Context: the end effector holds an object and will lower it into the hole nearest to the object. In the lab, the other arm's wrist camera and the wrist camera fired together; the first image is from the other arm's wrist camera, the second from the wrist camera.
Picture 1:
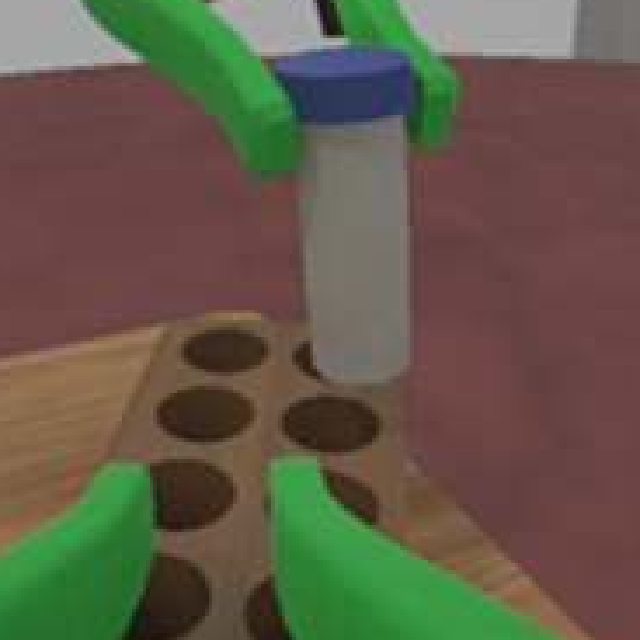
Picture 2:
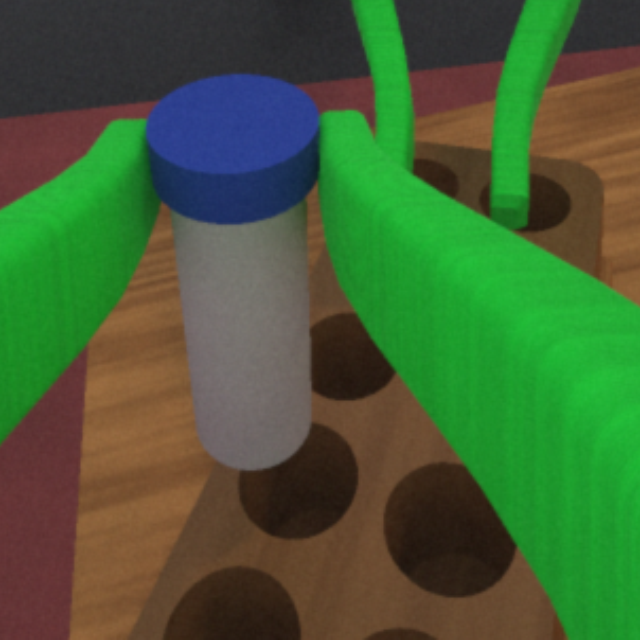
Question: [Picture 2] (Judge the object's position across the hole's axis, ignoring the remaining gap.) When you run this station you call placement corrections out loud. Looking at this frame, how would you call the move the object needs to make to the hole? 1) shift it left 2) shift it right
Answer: 2
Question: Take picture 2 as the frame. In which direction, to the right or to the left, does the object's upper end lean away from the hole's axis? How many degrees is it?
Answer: 7 degrees right
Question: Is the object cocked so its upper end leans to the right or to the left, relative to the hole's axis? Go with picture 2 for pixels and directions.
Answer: right
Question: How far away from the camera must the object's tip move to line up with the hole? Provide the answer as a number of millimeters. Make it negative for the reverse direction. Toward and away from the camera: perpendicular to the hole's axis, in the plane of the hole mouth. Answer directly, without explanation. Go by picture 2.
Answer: -2.4
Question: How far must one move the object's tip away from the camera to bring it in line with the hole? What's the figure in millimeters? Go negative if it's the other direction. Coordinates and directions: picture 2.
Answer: -2.4
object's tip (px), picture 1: (361, 360)
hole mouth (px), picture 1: (330, 422)
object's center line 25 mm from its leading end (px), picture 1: (356, 258)
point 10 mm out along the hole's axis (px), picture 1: (333, 386)
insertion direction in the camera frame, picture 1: [-0.01, 0.86, 0.50]
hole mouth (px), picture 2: (297, 476)
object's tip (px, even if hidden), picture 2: (253, 418)
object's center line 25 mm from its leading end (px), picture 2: (247, 320)
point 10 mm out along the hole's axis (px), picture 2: (290, 442)
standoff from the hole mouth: 16.3 mm
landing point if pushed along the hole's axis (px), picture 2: (267, 473)
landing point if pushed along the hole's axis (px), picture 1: (356, 421)
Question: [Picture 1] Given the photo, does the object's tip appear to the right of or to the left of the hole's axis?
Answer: right
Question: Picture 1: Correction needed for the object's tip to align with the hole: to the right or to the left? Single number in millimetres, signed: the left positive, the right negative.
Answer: 5.8
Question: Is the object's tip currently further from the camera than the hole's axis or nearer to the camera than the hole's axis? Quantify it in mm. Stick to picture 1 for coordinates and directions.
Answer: 1.3 mm further
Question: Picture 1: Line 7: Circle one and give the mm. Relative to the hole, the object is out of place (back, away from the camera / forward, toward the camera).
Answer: Back, away from the camera, 1.3 mm
